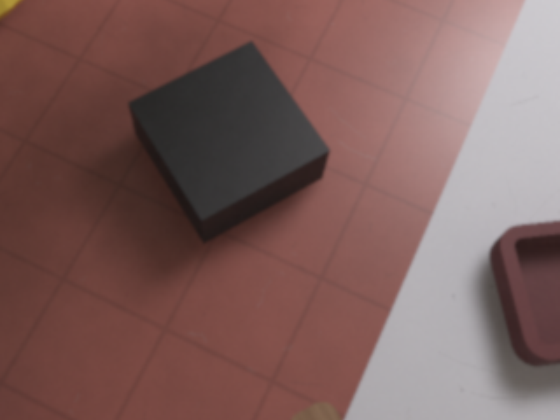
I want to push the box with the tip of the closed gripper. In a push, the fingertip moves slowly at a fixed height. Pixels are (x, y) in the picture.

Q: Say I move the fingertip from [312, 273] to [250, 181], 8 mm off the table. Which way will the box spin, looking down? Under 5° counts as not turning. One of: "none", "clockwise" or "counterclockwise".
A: none
